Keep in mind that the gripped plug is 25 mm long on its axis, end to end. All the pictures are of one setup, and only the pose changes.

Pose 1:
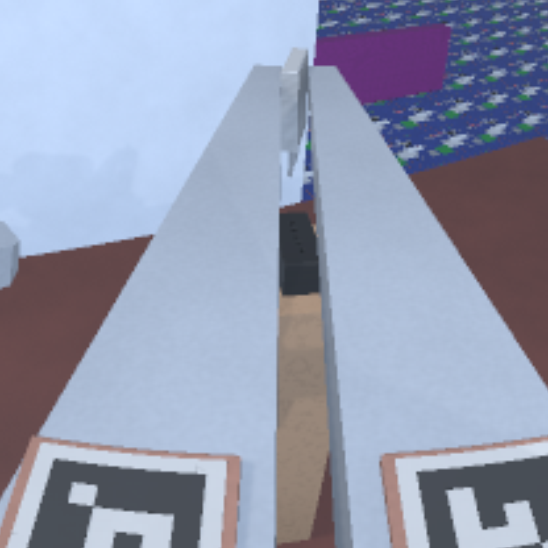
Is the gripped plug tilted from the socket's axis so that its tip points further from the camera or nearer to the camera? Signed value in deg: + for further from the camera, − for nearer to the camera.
-1
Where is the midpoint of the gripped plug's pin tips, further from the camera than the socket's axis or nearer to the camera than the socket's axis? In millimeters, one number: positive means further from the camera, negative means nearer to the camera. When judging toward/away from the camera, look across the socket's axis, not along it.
6.4
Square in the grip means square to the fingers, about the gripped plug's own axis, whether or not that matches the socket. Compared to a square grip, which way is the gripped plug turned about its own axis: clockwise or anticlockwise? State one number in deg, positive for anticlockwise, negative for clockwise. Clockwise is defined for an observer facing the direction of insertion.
-10
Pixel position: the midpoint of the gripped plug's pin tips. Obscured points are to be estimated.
(293, 164)

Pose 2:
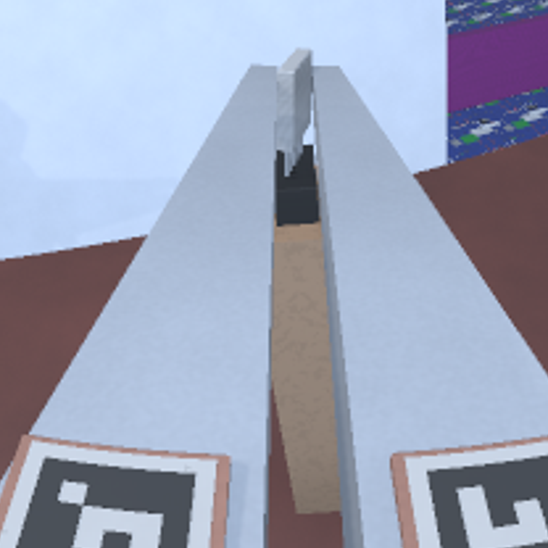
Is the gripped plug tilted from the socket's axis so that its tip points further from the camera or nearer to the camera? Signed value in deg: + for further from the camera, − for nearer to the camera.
0
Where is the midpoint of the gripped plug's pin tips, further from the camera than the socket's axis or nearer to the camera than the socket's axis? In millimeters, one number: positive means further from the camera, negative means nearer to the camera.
0.0
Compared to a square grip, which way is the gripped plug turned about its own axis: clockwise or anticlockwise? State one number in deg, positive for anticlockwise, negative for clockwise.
-17
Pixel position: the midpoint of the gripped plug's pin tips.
(293, 164)

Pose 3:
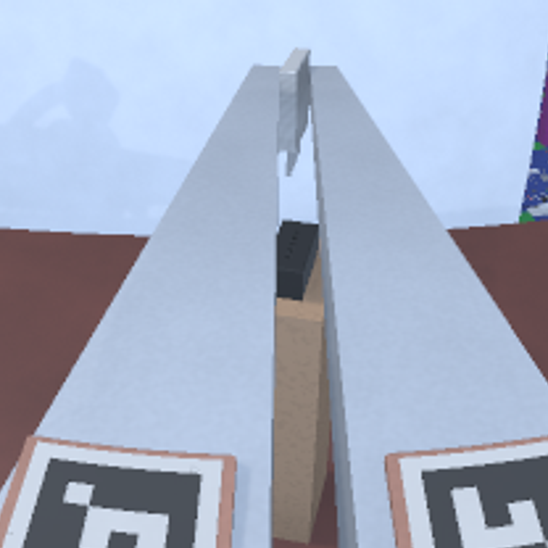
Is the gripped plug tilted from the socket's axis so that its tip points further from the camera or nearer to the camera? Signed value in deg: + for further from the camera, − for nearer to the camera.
0
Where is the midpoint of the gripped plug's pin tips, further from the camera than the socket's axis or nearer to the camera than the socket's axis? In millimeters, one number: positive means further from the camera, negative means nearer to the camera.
-0.1
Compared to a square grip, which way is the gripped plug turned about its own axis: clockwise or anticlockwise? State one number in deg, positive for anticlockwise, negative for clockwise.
-13
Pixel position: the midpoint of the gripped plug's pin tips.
(293, 164)

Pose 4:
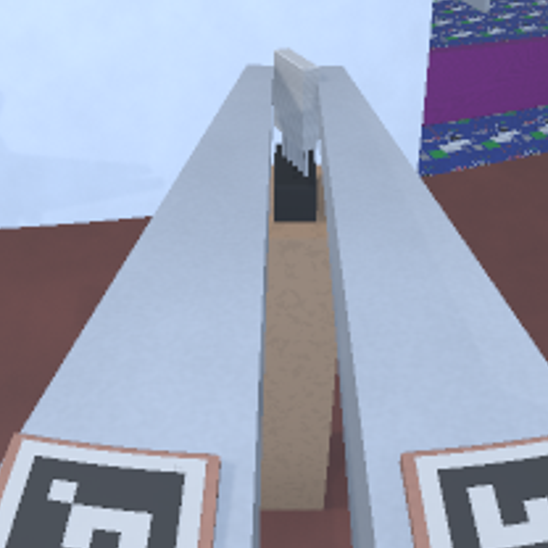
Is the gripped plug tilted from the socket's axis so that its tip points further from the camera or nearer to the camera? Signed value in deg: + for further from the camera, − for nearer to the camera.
-3
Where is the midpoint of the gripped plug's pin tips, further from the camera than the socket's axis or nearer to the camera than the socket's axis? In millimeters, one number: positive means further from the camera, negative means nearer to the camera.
-2.1
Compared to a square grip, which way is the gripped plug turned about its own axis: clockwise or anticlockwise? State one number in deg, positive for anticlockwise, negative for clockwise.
26
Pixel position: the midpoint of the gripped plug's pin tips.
(294, 165)

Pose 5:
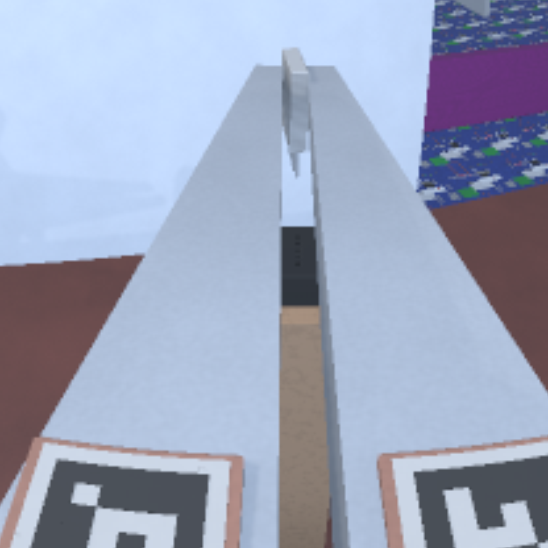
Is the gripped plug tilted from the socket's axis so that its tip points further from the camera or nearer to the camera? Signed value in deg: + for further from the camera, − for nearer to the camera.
0
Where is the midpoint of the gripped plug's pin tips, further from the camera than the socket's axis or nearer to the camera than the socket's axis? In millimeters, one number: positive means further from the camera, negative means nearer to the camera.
4.5
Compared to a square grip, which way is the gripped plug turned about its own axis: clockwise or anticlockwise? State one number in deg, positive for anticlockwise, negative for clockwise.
8
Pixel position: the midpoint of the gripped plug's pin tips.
(293, 164)

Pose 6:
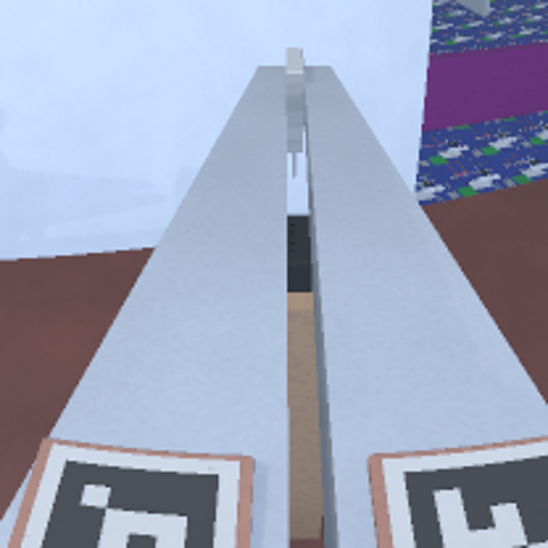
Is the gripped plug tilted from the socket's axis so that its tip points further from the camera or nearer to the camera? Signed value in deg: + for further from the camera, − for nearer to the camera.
0
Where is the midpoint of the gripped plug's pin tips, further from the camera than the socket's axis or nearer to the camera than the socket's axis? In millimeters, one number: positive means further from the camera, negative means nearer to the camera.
0.0
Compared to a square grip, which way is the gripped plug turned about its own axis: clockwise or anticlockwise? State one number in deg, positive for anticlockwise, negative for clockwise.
0
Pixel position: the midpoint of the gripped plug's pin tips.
(293, 164)
